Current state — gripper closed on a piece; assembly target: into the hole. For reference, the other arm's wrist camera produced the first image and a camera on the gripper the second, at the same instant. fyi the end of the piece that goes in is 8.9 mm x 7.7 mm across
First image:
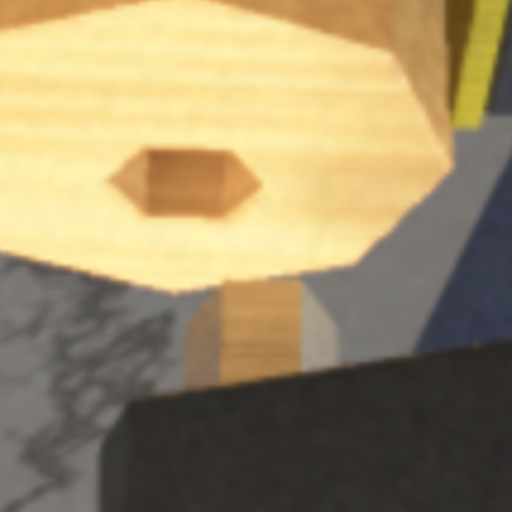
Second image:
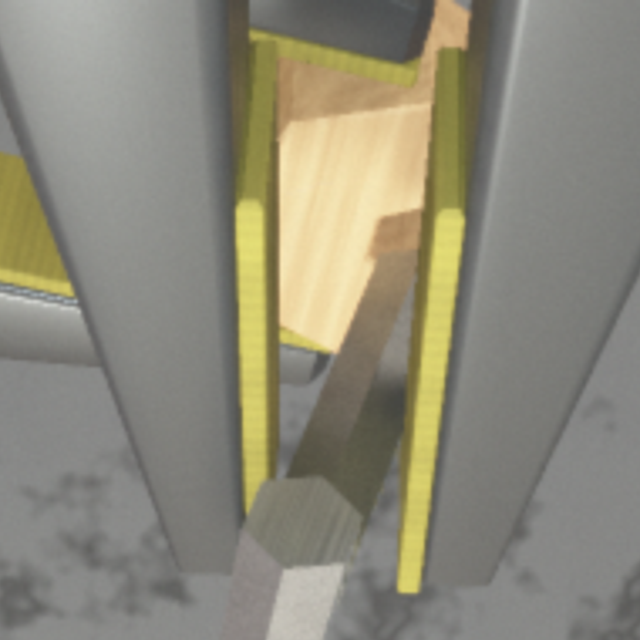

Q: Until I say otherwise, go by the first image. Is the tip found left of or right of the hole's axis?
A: Right
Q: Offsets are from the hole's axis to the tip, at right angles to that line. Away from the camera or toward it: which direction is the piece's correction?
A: Away from the camera.
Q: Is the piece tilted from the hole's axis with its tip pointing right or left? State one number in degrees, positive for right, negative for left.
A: 0
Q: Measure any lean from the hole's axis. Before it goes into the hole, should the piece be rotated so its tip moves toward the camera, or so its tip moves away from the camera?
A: It should be rotated so its tip moves toward the camera.
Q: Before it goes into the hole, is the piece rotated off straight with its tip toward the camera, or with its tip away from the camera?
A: It's rotated with its tip away from the camera.
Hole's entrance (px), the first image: (185, 188)
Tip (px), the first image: (261, 319)
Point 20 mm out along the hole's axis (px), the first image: (174, 491)
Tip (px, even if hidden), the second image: (416, 281)
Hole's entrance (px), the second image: (417, 247)
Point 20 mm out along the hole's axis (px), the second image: (417, 406)
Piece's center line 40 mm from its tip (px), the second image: (280, 619)
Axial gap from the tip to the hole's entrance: 10 mm
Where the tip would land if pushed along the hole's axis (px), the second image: (415, 207)
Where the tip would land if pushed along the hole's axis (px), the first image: (264, 179)
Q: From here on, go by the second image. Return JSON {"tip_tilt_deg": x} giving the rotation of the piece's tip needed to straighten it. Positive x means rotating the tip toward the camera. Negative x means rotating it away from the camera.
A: {"tip_tilt_deg": 3}
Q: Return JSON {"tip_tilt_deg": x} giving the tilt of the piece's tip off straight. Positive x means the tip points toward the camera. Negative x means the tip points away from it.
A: {"tip_tilt_deg": -3}
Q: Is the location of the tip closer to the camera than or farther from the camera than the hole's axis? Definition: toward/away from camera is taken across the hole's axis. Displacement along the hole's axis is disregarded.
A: Closer
